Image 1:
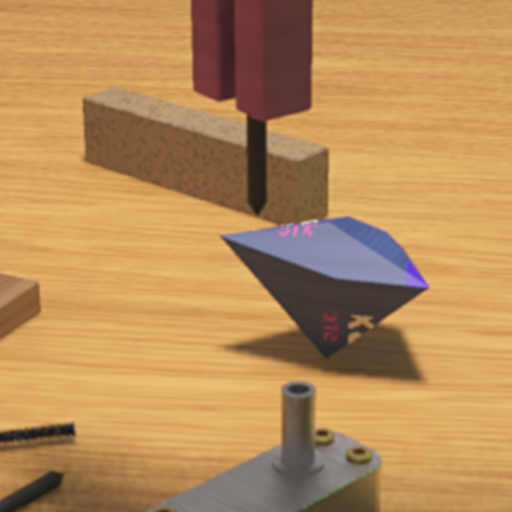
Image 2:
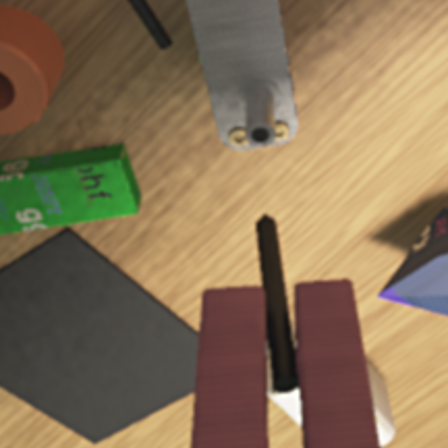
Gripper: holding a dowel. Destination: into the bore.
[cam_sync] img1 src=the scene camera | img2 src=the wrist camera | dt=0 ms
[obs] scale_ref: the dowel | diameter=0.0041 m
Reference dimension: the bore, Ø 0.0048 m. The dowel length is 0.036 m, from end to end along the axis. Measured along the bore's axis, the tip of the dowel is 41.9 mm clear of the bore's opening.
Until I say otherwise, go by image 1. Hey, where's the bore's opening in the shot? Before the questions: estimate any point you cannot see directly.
[298, 389]

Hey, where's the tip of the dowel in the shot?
[257, 214]

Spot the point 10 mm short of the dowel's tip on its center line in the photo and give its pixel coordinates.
[257, 165]

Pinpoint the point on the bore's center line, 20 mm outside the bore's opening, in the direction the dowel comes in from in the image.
[299, 303]

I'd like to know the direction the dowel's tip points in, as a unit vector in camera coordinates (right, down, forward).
[0.00, 0.92, 0.39]

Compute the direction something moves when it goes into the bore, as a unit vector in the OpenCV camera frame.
[-0.01, 0.89, 0.46]

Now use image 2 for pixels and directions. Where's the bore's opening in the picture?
[260, 135]

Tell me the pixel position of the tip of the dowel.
[264, 215]

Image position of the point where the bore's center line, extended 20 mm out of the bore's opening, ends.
[261, 185]

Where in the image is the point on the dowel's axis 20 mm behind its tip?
[275, 298]

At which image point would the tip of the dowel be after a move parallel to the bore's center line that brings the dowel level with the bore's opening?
[261, 99]

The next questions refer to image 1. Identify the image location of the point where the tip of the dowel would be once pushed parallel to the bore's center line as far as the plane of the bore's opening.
[258, 401]

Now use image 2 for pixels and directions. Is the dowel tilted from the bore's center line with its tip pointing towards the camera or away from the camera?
Towards

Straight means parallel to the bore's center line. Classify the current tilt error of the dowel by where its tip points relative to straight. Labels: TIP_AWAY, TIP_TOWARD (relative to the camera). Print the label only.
TIP_TOWARD

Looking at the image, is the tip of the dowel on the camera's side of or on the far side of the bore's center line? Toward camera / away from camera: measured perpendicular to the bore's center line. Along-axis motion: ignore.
Camera's side

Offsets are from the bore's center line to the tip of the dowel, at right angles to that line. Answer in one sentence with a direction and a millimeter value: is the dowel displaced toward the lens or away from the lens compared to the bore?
It is displaced 10.2 mm toward the lens.
